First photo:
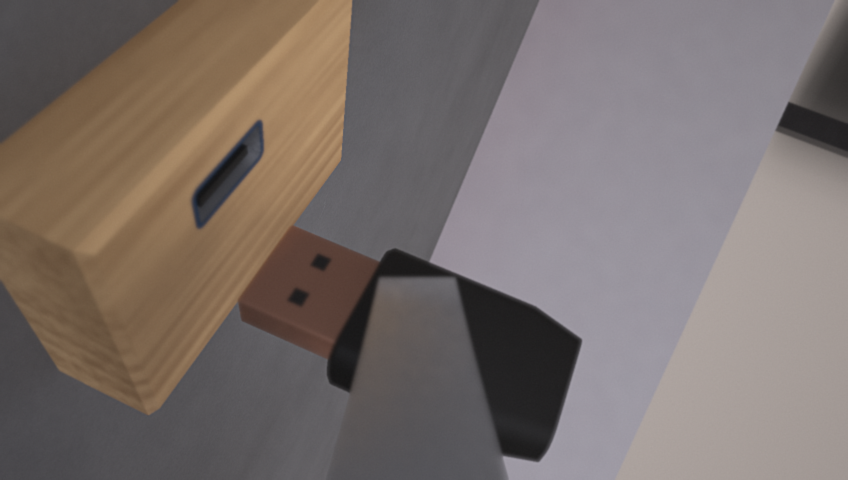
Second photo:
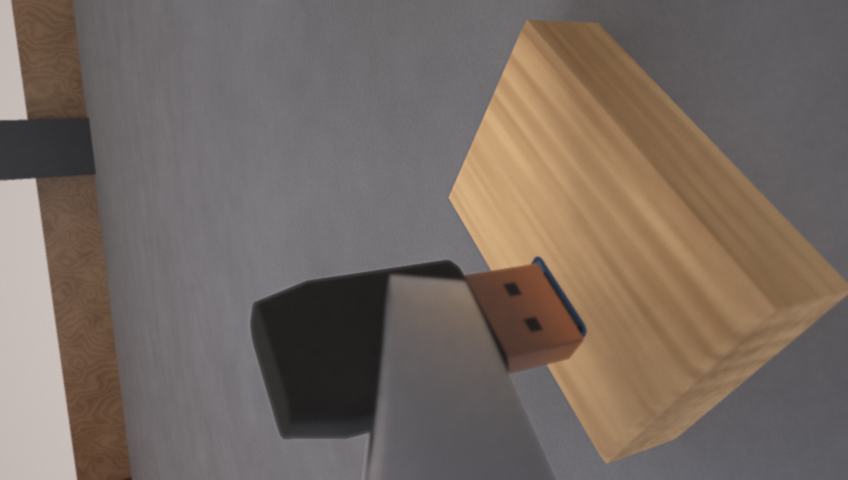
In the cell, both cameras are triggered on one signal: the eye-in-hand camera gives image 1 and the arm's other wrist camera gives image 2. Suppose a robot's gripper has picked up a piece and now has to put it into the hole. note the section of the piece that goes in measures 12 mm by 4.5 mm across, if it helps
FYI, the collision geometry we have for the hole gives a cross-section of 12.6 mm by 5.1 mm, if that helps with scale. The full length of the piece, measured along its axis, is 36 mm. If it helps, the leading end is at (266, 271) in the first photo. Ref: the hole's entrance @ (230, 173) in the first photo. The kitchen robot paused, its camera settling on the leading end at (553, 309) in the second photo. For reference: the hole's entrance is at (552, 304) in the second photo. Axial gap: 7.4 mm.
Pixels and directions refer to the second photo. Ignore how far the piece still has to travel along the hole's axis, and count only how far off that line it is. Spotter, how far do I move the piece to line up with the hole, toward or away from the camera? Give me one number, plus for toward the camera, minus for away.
-9 mm
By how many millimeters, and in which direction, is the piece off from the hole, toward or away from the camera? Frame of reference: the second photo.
9 mm toward the camera
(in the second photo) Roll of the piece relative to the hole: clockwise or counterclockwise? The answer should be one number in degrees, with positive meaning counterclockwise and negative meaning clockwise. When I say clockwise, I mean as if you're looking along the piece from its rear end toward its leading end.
0
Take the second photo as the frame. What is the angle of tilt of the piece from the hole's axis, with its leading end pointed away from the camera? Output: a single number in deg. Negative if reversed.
-1
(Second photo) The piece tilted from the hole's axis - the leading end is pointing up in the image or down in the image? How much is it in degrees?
0°
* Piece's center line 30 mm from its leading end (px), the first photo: (507, 375)
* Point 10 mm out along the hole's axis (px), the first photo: (308, 207)
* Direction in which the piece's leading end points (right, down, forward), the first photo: [-0.92, -0.38, 0.14]
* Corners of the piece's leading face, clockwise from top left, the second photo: (537, 262), (585, 339), (569, 359), (524, 283)
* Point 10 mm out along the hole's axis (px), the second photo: (495, 316)
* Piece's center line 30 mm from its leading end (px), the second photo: (326, 356)
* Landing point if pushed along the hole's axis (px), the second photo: (597, 300)
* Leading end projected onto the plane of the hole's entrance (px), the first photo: (210, 246)
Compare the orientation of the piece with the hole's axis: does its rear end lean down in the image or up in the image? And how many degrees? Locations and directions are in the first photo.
Up, 1°
